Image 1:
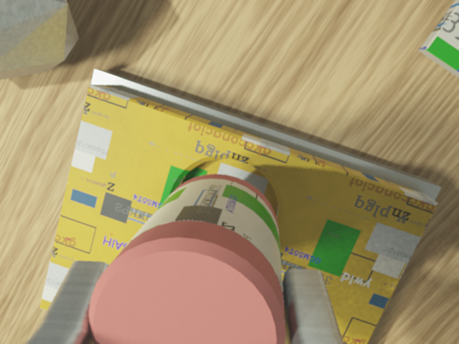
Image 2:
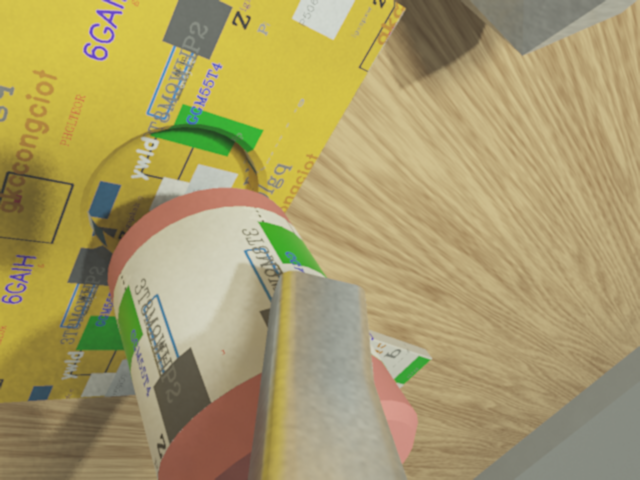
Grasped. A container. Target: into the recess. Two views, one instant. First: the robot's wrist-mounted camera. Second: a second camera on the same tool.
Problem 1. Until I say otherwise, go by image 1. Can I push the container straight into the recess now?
Yes. It's lined up and straight, so push it straight in.

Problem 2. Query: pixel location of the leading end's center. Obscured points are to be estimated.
[218, 230]

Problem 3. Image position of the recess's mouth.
[224, 211]

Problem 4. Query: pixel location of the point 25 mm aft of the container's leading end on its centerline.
[207, 262]

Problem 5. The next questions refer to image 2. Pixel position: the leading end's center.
[204, 259]

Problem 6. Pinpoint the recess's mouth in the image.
[181, 207]

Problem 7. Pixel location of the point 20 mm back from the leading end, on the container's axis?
[232, 321]

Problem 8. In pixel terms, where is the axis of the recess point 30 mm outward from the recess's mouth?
[216, 286]

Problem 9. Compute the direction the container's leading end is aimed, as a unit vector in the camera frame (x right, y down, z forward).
[-0.44, -0.63, 0.64]

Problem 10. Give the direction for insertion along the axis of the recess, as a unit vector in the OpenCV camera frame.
[-0.44, -0.63, 0.64]

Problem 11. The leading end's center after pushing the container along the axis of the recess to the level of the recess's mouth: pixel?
[181, 207]

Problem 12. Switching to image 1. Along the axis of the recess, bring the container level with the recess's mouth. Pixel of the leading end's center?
[224, 211]
